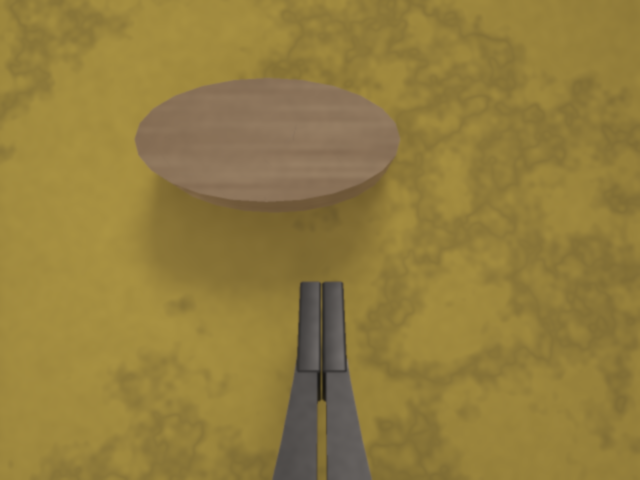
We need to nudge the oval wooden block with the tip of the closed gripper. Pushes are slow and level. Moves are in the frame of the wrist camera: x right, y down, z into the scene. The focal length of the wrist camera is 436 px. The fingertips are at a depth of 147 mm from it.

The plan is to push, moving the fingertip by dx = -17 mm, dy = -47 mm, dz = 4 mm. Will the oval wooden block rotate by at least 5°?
No
